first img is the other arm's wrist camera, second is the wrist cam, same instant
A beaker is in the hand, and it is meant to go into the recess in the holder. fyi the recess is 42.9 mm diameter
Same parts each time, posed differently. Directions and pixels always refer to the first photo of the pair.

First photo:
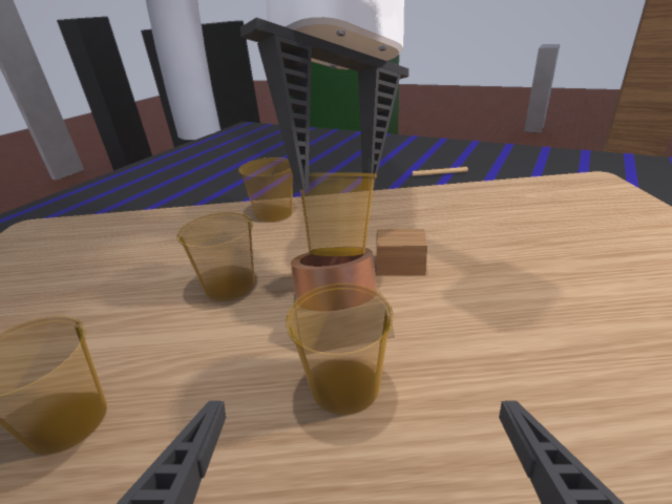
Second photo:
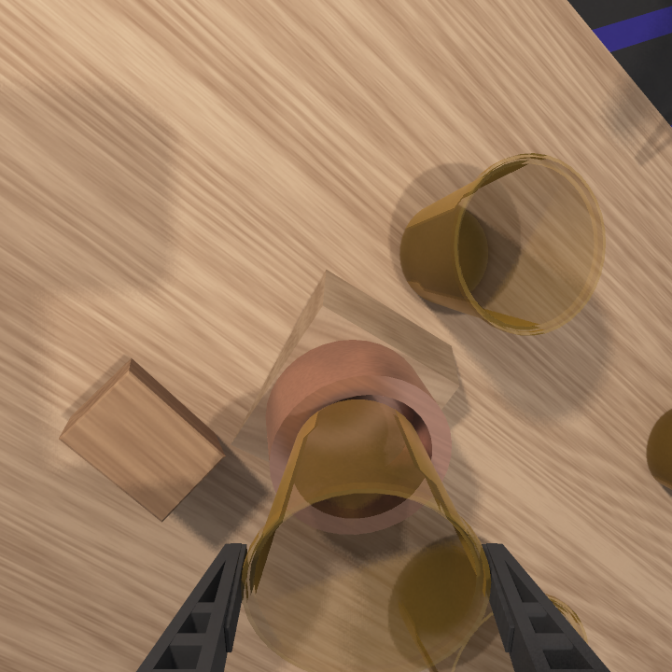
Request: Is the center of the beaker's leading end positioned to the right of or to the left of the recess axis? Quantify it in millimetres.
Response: 3.8 mm right
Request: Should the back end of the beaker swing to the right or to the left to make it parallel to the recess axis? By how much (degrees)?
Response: 7 deg left
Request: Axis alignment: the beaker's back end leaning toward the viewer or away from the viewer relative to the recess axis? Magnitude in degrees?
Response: 6 deg away
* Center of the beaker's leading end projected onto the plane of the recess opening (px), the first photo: (337, 256)

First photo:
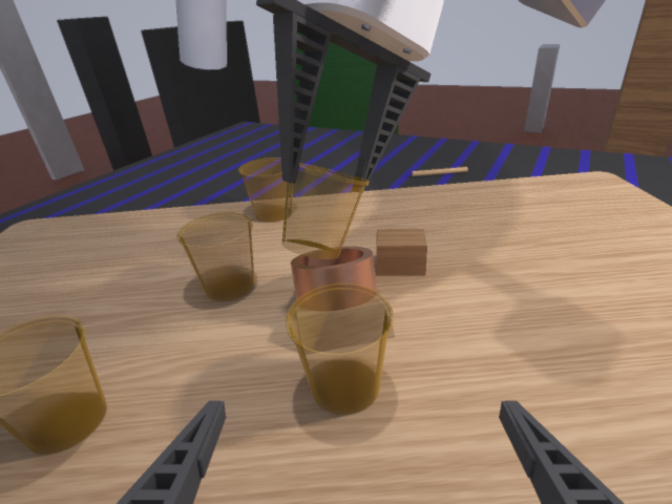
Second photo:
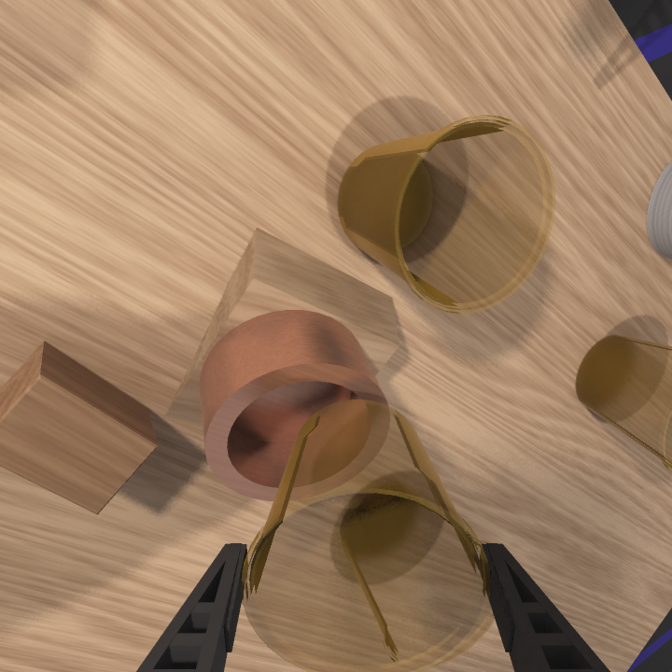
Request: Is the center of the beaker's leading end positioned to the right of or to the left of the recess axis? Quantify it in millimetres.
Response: 12.9 mm left
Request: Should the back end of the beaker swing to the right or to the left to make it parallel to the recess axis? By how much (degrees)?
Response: 20 deg left
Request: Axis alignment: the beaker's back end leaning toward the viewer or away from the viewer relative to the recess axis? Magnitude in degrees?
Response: 2 deg toward
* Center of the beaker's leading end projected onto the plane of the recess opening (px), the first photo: (312, 262)

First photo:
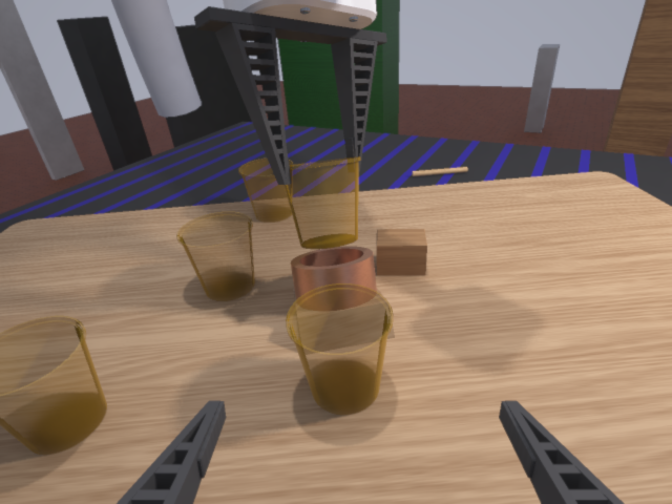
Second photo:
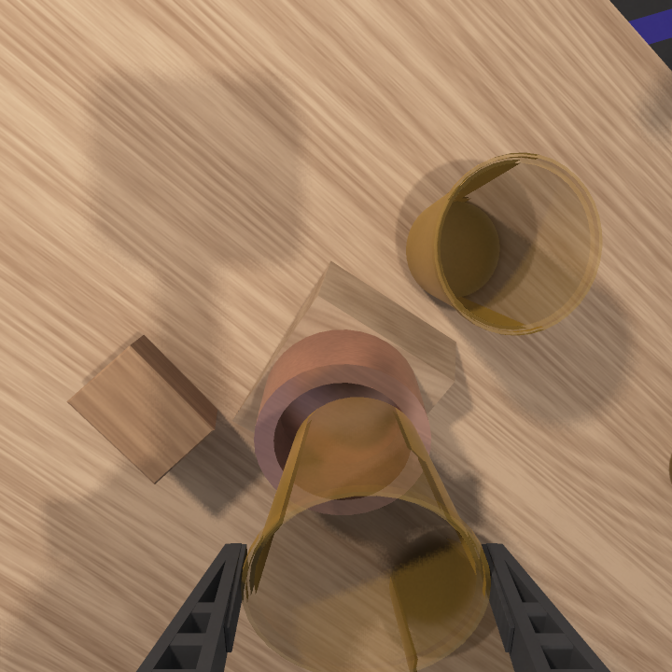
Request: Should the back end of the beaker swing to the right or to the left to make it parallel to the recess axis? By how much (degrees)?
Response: 0 deg
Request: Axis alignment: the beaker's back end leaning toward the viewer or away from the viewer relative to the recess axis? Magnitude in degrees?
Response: 0 deg
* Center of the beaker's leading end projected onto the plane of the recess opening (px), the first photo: (331, 259)

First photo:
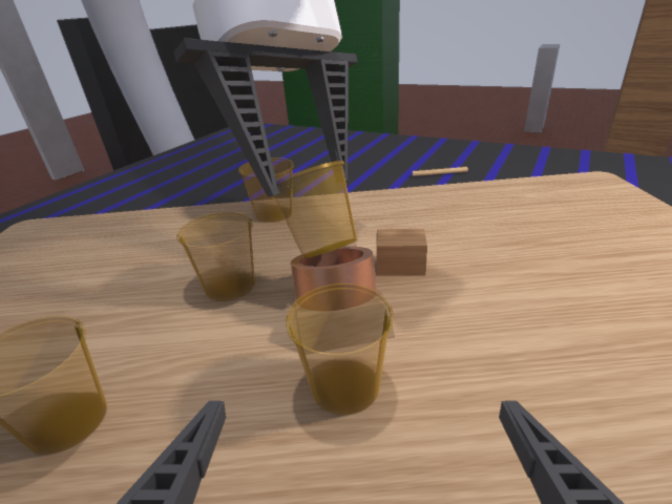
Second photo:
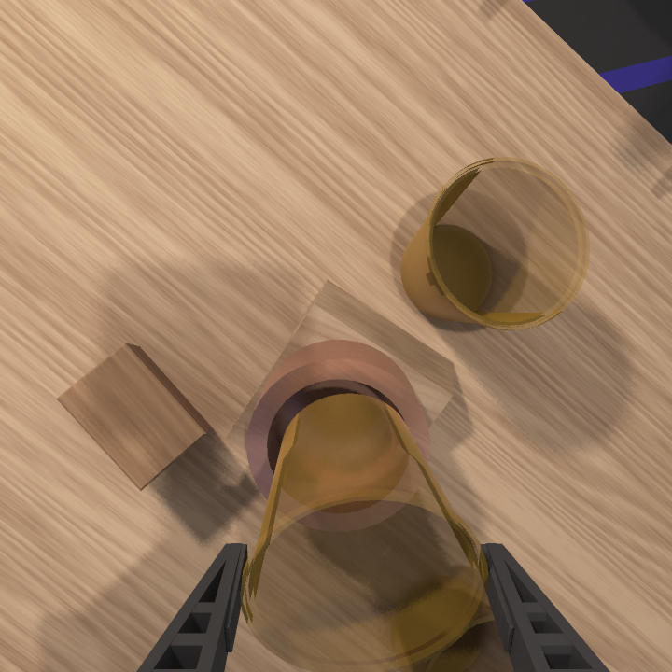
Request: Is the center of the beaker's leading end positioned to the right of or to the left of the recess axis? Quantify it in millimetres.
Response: 0.3 mm left
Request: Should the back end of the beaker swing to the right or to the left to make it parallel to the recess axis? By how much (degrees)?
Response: 11 deg right
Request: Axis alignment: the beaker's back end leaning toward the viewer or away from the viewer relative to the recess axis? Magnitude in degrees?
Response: 8 deg away
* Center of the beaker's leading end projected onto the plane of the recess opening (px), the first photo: (331, 258)
